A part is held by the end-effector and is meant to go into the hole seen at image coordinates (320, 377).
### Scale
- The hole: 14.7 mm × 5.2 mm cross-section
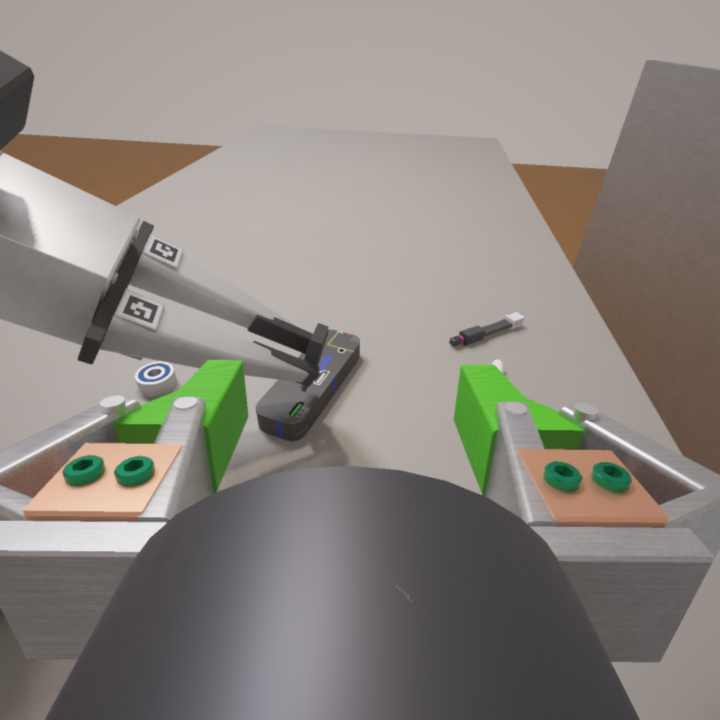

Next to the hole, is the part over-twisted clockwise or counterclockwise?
counterclockwise
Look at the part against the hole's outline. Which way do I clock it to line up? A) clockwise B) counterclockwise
A
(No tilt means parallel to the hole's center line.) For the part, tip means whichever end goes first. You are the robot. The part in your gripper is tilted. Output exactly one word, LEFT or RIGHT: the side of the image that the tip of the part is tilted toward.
LEFT
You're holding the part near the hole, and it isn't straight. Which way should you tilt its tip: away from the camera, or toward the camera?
toward
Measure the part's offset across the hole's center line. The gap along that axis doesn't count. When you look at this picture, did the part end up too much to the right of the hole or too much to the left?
left
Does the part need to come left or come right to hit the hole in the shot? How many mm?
Right, 9.8 mm
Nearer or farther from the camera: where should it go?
farther
